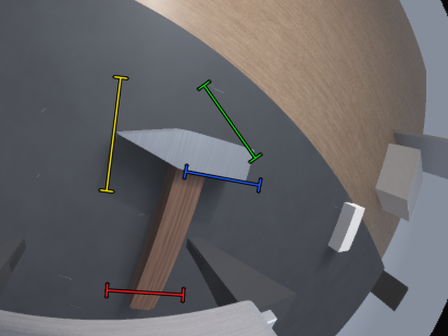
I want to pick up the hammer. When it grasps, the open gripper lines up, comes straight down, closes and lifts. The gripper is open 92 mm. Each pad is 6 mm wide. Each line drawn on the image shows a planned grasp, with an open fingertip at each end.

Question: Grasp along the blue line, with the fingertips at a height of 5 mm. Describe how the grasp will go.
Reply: A finger hits the hammer on the way in.
